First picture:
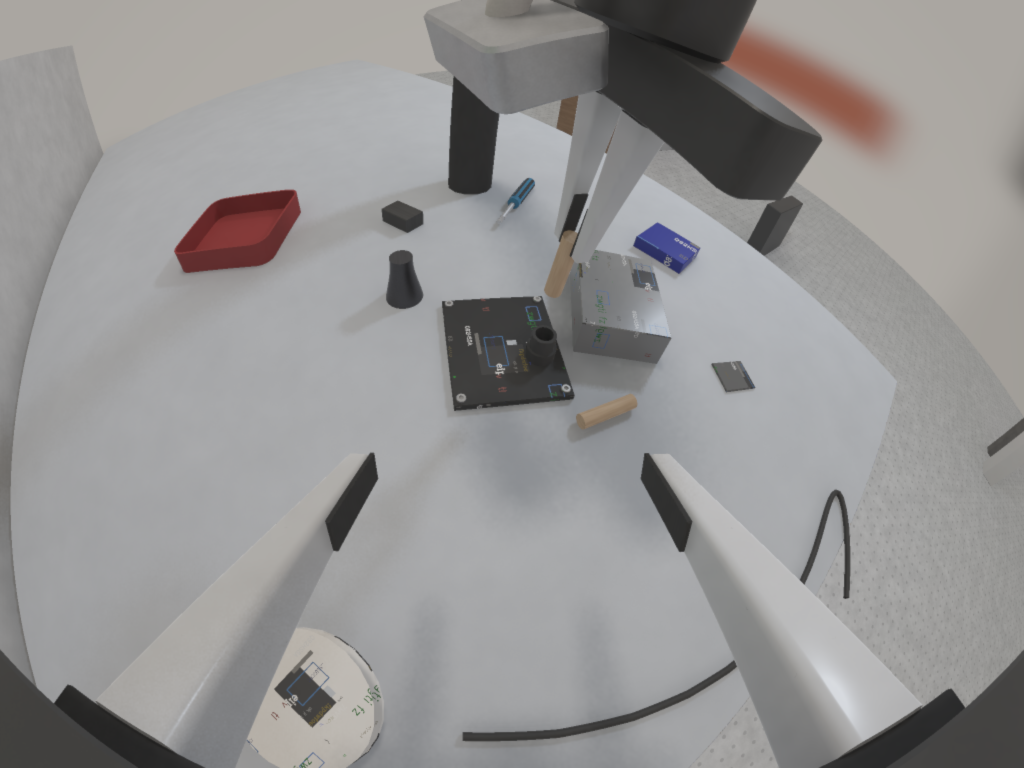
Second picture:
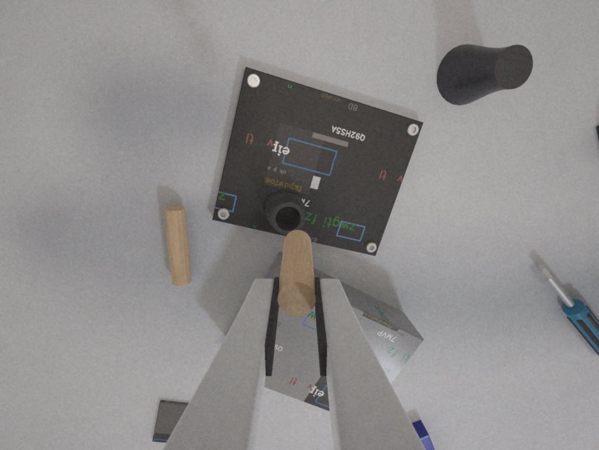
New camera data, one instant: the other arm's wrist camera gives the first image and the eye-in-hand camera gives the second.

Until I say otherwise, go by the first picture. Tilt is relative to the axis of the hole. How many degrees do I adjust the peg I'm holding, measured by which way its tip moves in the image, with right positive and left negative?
5.0°

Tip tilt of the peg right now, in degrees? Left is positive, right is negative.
+5.0°

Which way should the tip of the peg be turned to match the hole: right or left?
Right

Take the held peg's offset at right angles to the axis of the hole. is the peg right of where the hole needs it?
no

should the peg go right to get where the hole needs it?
yes

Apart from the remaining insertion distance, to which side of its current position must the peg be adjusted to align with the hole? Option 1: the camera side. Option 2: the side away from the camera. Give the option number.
2

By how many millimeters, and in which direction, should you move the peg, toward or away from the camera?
1.3 mm away from the camera

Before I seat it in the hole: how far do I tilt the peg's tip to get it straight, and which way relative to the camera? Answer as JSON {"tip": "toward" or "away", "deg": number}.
{"tip": "toward", "deg": 5.3}

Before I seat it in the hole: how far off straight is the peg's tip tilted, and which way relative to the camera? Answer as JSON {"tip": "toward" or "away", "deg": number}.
{"tip": "away", "deg": 5.3}

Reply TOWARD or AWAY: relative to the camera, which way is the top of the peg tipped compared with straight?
TOWARD
